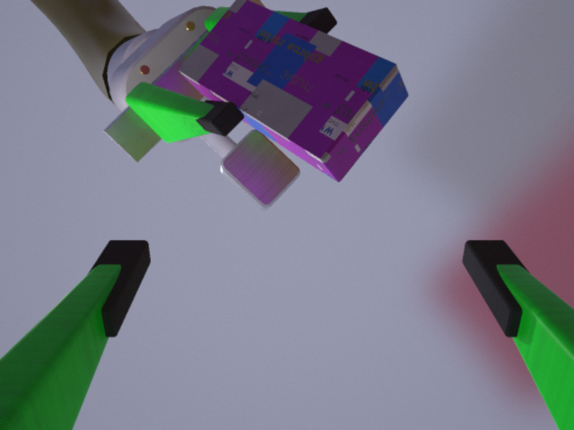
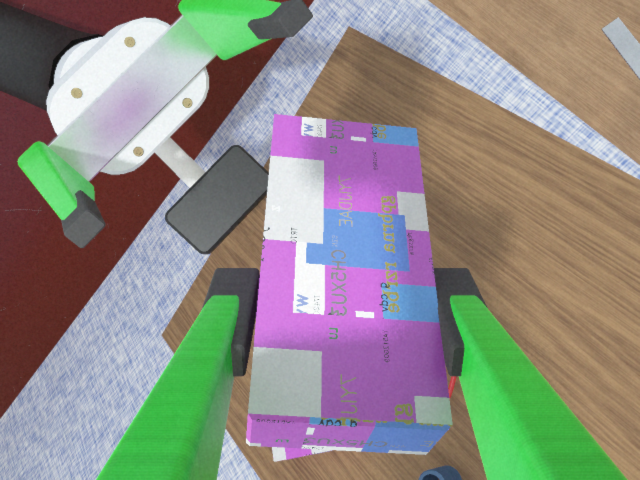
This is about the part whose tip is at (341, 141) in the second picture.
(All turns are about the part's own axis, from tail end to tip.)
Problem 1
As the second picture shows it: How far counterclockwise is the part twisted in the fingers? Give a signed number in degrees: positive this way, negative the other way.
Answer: -7
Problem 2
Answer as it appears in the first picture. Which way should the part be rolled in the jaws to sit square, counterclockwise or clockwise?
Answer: clockwise
